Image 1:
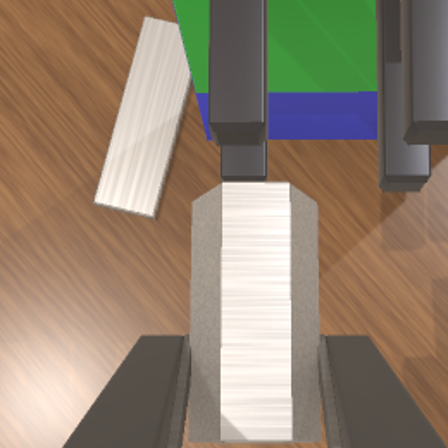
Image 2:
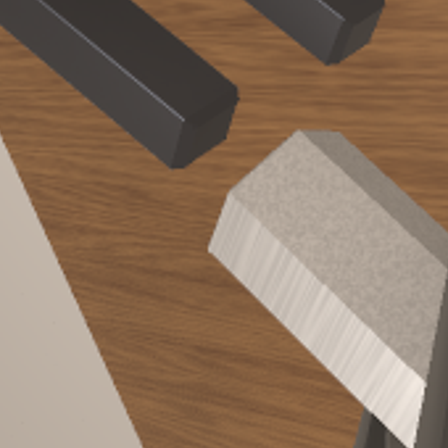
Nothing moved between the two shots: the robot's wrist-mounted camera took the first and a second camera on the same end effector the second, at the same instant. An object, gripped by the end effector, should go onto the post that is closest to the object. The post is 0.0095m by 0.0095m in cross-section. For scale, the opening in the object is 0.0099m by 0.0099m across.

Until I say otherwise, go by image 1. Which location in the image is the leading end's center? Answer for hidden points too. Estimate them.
(254, 200)
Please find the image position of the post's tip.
(238, 139)
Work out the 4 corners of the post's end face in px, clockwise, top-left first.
(213, 131), (261, 130), (261, 146), (216, 146)
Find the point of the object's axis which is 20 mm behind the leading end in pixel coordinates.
(254, 321)
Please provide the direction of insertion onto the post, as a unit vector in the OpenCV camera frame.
[0.00, -0.99, 0.10]
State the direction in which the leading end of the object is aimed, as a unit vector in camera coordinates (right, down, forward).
[0.00, -0.98, 0.19]
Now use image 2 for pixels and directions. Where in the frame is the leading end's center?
(272, 187)
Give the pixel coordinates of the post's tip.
(211, 134)
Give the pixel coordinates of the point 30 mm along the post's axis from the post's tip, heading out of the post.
(401, 291)
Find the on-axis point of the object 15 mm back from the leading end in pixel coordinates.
(363, 274)
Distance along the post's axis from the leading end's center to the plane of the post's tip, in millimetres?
11 mm
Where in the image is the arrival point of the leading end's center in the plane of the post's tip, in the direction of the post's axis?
(201, 128)
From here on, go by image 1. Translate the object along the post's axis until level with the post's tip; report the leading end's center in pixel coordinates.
(255, 133)
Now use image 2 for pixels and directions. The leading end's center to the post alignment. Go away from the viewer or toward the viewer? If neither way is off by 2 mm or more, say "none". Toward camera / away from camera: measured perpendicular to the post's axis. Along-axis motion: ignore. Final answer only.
away
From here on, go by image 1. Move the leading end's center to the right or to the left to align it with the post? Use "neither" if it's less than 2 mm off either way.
left
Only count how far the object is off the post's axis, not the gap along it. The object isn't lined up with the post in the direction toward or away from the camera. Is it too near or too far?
Too near
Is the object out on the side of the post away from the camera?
No
